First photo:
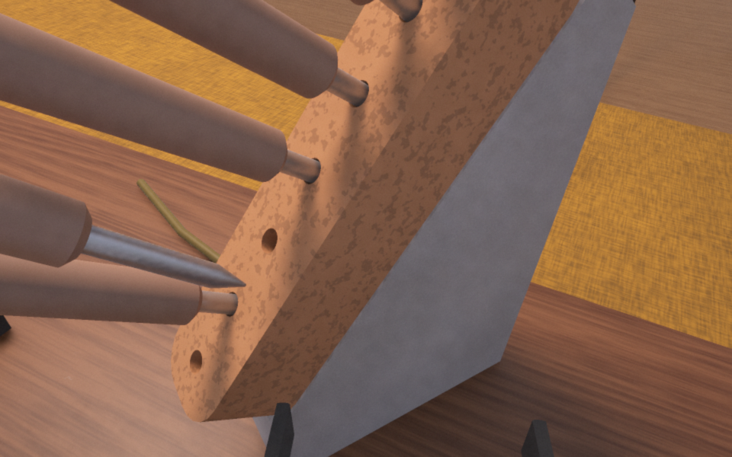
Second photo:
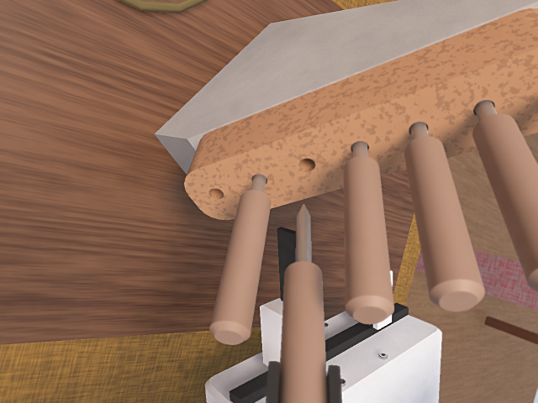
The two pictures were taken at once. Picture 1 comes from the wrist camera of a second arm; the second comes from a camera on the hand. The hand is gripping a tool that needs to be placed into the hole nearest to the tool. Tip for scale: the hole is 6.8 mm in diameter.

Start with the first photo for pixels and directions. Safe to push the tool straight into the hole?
No. Tilt the tool's rear end 7° toward the bottom of the picture, pivoting on its tip. Move the tool 11.9 mm toward the top of the picture and 6.8 mm further from the camera. Then push it straight in.
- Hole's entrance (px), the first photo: (269, 240)
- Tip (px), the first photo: (245, 285)
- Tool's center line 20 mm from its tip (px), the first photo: (167, 262)
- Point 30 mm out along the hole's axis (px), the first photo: (159, 217)
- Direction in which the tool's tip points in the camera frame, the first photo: [0.66, 0.32, 0.68]
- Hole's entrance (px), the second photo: (307, 164)
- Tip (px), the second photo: (303, 204)
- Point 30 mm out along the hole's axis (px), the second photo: (302, 217)
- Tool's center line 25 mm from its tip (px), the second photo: (303, 245)
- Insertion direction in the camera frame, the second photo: [0.12, -0.70, 0.71]
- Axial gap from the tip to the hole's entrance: 9.2 mm
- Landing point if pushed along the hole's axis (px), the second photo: (304, 189)
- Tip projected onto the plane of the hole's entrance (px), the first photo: (276, 289)

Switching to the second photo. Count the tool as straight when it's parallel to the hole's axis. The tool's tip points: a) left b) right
a

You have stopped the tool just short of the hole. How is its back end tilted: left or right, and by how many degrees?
Right, 3°
